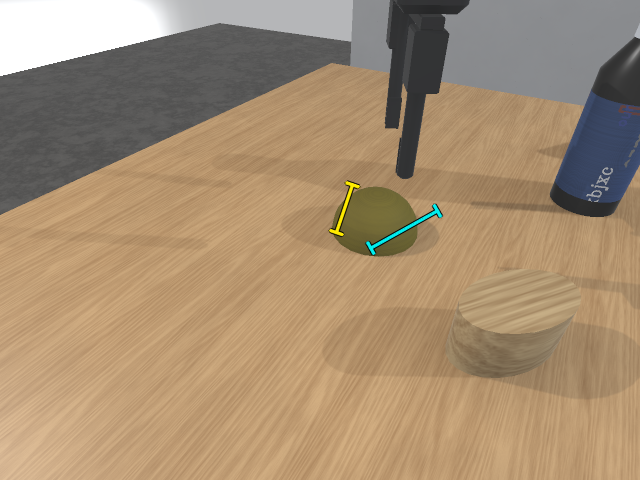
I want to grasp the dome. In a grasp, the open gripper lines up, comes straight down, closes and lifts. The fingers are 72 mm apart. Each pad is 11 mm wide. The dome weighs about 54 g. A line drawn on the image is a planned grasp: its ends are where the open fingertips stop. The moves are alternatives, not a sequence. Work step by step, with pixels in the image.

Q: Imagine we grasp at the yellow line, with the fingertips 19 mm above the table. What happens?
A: Open fingertips: (336, 232) and (352, 184)
Way in: clear.
The fingers overlap it by 10 mm from their tips.
They meet a corner or a slope.
That's too steep for friction to hold.
Answer: It slips out as the fingers close.

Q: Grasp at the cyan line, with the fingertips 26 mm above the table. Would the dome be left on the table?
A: Open fingertips: (370, 248) and (437, 210)
Way in: clear.
Between the pads: nothing. They close 9 mm to the side of it.
Answer: Yes
